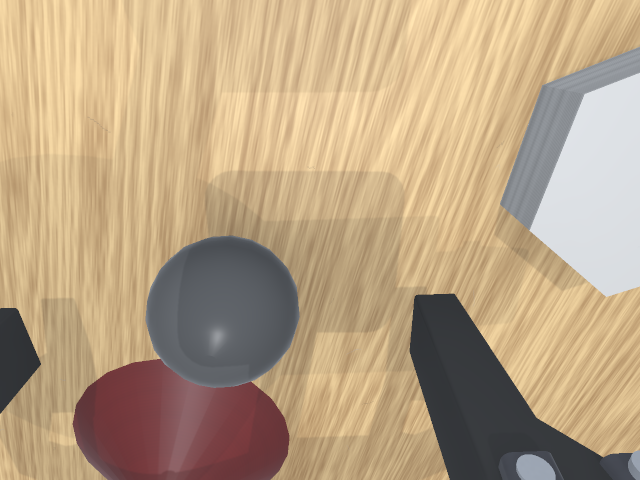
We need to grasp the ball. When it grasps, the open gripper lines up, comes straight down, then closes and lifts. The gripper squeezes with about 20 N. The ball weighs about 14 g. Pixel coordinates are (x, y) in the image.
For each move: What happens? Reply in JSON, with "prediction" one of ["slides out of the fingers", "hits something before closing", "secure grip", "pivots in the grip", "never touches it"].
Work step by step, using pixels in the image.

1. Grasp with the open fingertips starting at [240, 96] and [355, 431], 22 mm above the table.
Way in: clear.
The fingers overlap it by 8 mm from their tips.
They meet a corner or a slope.
That's too steep for friction to hold.
Answer: {"prediction": "slides out of the fingers"}
